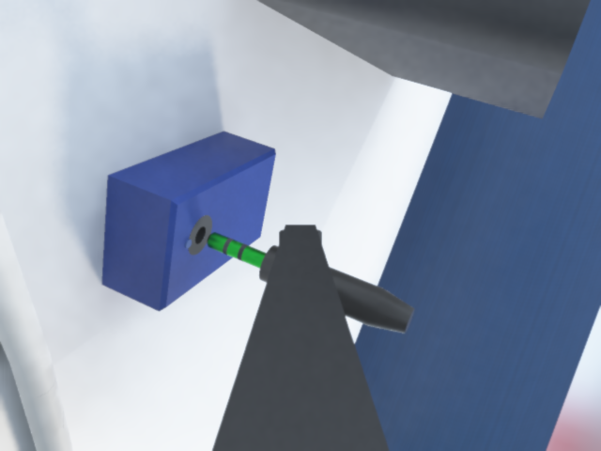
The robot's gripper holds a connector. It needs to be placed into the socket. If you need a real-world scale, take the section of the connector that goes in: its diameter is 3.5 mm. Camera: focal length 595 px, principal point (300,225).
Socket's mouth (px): (200,235)
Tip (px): (210,238)
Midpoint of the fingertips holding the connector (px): (300,258)
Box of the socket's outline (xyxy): [194, 226, 205, 244]
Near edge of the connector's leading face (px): (207,237)
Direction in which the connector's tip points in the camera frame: [-0.89, -0.34, 0.30]
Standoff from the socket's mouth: 2 mm
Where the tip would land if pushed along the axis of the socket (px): (200,234)
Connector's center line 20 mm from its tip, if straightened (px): (294,273)
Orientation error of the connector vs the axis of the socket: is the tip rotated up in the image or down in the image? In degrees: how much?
0 deg
